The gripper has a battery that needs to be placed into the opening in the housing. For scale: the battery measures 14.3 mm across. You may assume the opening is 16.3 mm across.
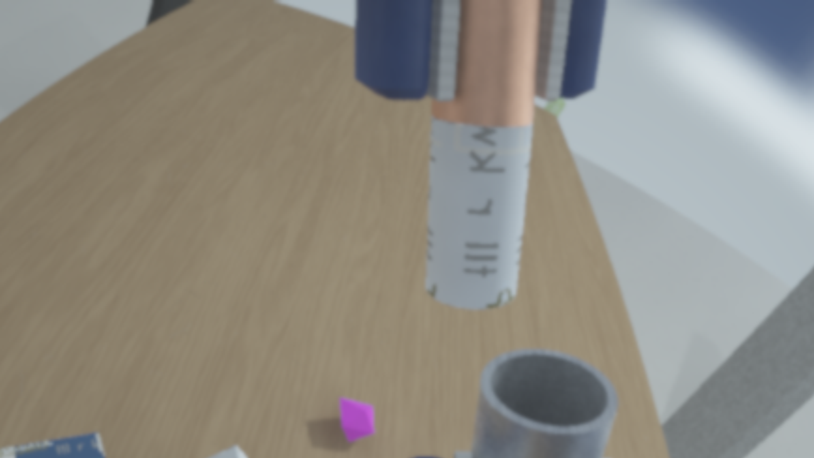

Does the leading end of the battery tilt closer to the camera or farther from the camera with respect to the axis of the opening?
Closer
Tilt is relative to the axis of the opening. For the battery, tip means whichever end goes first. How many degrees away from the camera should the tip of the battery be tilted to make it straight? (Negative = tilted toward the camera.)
3°
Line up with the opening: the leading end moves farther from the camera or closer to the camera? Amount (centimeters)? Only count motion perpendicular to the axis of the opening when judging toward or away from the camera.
2.1 cm closer
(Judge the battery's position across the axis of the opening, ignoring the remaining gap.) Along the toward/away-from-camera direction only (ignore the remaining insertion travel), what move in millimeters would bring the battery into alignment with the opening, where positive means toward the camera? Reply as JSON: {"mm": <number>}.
{"mm": 21}
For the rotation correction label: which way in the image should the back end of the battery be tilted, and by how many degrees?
Right, 2°
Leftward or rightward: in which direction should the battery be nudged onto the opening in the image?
Rightward
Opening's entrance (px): [550, 387]
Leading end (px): [470, 291]
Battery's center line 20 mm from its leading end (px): [478, 171]
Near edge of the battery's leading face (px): [465, 310]
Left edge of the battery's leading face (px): [426, 286]
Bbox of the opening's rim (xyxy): [490, 354, 608, 426]
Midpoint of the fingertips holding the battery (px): [479, 91]
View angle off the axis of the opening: 55°
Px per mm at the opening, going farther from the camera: 4.3
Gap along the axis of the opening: 0.1 cm
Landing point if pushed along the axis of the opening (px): [469, 299]
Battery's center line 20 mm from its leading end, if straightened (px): [482, 174]
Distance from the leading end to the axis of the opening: 2.5 cm
